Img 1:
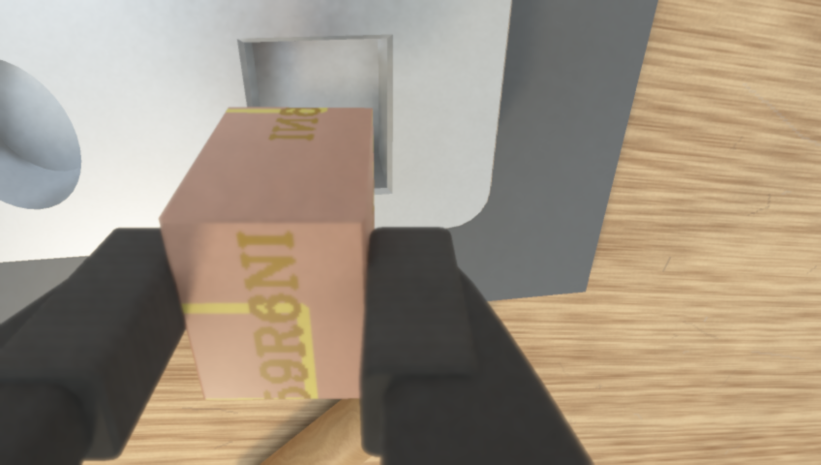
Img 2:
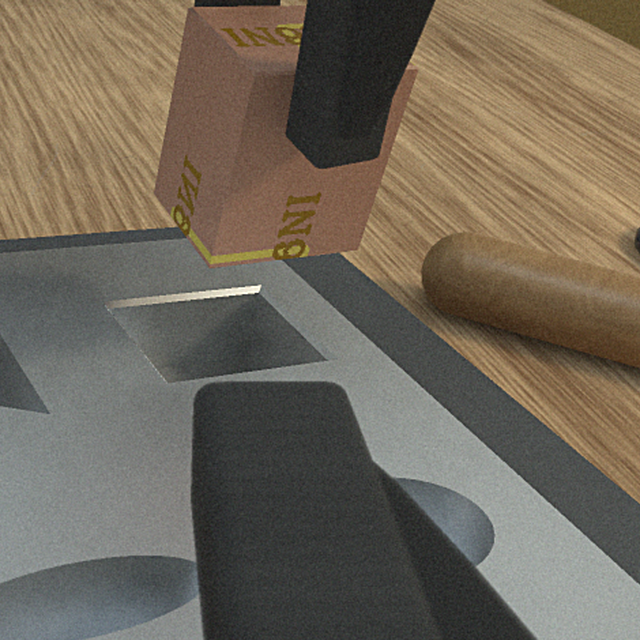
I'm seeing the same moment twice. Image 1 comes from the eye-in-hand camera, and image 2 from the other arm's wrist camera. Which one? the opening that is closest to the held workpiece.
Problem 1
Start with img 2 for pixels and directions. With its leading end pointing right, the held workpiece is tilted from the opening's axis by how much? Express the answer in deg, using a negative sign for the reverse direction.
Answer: -3

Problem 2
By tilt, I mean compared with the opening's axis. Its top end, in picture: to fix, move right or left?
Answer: left

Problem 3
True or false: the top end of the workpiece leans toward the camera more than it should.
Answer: True

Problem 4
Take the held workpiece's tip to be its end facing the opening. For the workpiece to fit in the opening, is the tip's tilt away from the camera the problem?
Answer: Yes

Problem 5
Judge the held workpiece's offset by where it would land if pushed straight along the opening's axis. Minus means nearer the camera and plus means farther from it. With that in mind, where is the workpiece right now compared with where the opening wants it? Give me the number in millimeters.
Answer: -2 mm

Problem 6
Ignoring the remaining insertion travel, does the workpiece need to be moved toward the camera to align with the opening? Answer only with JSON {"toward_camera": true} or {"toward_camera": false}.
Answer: {"toward_camera": false}
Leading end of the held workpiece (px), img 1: (308,187)
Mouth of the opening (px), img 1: (322,124)
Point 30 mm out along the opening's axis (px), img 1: (331,209)
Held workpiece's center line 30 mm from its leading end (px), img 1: (277,312)
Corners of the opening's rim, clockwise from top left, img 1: (243,44), (387,39), (388,190), (265,198)
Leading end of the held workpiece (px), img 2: (254,223)
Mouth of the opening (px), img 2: (218,330)
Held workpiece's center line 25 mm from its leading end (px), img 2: (292,78)
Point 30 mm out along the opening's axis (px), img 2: (249,165)
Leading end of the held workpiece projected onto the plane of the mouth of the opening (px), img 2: (231,338)
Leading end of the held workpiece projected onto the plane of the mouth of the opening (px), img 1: (305,129)
